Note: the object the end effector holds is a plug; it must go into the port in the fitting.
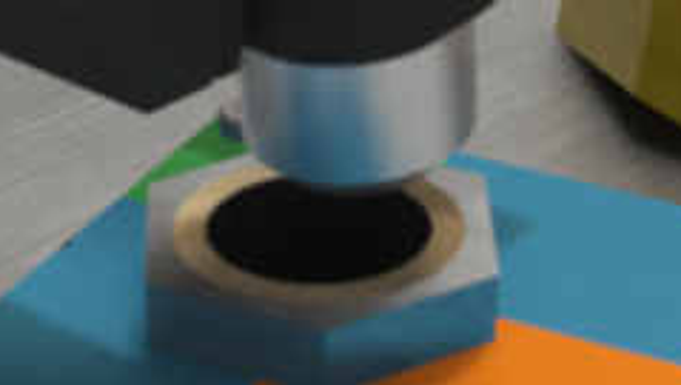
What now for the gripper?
Tilt the plug's tail end 4° right and 4° to the far side, pivoting on its leading end. Move the plug 3.0 mm left and 2.7 mm to the far side. Then push it straight in.

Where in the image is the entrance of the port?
(318, 227)

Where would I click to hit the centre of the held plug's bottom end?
(361, 150)

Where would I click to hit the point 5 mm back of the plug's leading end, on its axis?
(357, 88)

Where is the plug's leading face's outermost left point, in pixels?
(280, 156)

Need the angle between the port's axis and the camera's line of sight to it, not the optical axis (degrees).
61°

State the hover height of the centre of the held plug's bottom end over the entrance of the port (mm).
7.7 mm

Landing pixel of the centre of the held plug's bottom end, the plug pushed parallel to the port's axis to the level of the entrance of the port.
(360, 246)

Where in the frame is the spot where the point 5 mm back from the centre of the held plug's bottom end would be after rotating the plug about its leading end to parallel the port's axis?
(362, 85)
